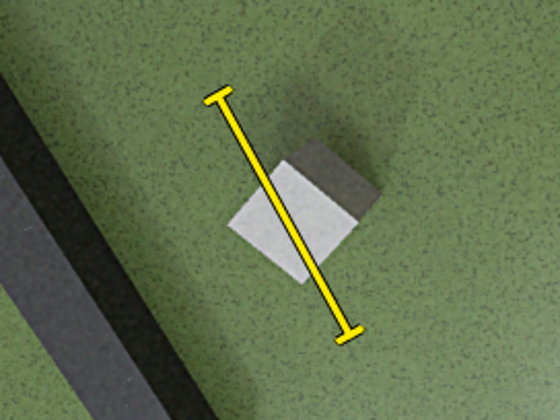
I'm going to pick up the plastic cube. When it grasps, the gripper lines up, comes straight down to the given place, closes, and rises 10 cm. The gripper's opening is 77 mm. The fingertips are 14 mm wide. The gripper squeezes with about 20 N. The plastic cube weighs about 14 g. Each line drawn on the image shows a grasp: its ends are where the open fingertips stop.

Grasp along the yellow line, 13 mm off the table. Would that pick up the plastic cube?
Yes.
